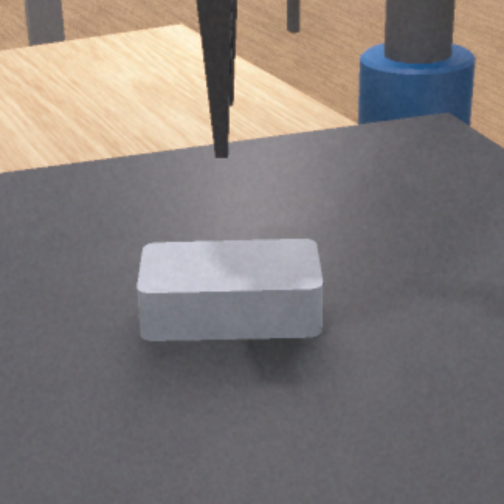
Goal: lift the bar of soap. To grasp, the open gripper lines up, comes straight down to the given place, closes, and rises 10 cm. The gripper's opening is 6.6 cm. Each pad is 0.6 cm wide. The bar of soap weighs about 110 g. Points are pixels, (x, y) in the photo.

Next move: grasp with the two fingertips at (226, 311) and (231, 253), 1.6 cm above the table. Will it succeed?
Yes.
